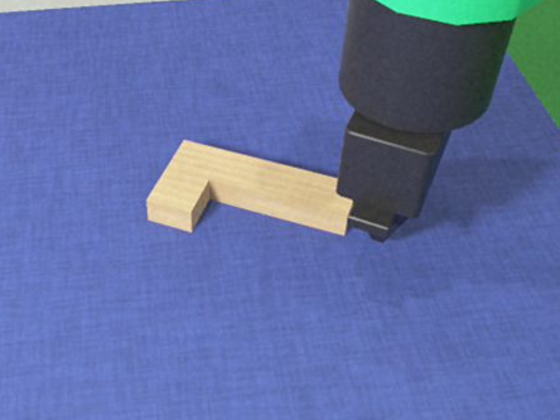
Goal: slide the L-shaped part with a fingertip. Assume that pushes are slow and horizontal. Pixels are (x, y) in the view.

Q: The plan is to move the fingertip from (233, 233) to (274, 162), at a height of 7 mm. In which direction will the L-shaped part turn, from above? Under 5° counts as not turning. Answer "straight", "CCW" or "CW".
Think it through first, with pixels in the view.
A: In the view, it goes mostly up.
The center of mass is at (244, 188).
The push's line passes right of the center of mass.
Pushing up, right of the center of mass, turns it counterclockwise.
Answer: CCW
